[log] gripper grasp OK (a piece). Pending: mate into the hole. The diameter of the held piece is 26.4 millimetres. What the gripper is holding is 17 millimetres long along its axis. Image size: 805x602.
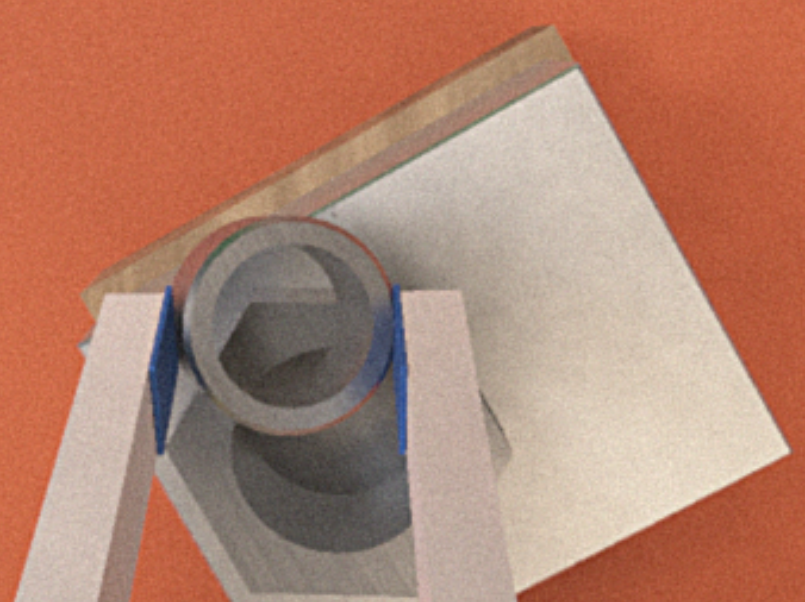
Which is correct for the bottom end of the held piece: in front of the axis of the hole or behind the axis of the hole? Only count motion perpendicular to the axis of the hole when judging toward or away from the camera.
in front
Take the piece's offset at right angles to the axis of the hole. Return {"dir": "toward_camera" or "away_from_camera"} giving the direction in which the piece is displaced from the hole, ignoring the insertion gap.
{"dir": "toward_camera"}
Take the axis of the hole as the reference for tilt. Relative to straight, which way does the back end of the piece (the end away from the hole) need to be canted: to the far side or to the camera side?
Far side
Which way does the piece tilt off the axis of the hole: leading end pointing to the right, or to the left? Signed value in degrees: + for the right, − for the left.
-13
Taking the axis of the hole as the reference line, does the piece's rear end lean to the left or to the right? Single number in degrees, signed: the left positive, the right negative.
-13
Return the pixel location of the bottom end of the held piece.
(265, 314)
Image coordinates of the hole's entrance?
(337, 451)
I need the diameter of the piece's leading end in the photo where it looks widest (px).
199 px
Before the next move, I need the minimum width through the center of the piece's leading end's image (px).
193 px
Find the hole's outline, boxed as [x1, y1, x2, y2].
[232, 348, 443, 552]
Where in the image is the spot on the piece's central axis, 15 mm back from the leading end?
(289, 324)
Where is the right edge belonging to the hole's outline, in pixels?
(443, 462)
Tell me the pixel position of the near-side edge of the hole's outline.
(347, 348)
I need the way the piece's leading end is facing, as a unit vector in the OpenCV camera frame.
[-0.19, 0.02, 0.98]
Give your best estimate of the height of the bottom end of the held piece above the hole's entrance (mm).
4.7 mm
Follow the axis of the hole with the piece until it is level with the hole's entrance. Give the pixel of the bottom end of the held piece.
(267, 307)
